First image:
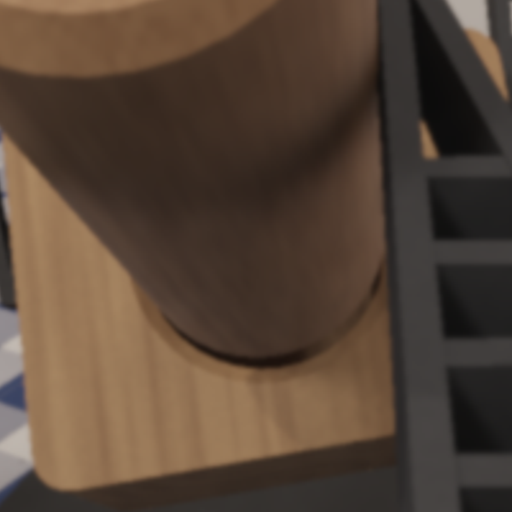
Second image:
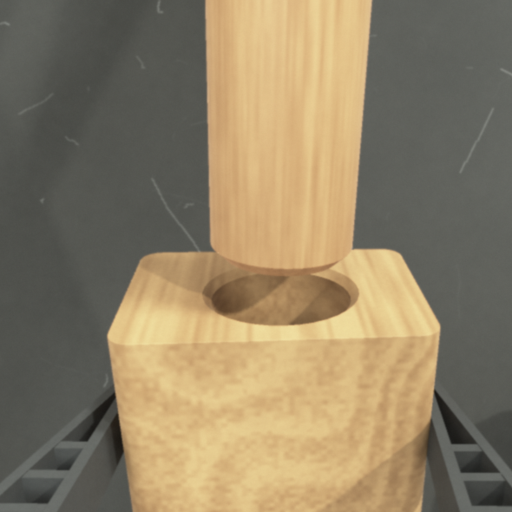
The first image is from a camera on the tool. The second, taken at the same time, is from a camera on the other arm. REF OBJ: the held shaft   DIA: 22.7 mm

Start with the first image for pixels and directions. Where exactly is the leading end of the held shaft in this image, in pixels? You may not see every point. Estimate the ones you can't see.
(261, 230)
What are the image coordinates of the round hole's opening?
(264, 239)
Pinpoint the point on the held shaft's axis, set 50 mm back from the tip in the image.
(211, 104)
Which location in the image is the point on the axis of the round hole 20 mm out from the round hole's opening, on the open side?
(258, 200)
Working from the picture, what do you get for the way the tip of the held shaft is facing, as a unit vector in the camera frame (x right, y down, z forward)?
[0.01, 0.39, 0.92]
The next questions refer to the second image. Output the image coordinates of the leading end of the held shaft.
(281, 253)
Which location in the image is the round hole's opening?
(281, 290)
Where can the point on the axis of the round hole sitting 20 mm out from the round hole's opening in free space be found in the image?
(279, 171)
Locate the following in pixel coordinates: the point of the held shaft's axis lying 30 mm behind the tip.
(287, 57)
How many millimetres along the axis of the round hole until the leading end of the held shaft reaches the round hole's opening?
6.5 mm
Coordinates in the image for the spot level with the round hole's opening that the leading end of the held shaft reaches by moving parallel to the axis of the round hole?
(282, 290)
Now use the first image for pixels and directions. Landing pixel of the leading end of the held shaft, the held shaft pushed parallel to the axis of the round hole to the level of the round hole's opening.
(263, 241)
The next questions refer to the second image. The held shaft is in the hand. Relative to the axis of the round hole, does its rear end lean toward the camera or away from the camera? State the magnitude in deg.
0°
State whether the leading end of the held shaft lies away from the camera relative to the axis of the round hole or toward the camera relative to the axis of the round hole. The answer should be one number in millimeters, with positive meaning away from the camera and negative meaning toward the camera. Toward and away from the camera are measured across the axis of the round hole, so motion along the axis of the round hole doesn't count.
0.2
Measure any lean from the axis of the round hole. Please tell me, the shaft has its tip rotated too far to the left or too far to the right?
Too far to the left.
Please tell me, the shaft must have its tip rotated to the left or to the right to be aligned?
To the right.
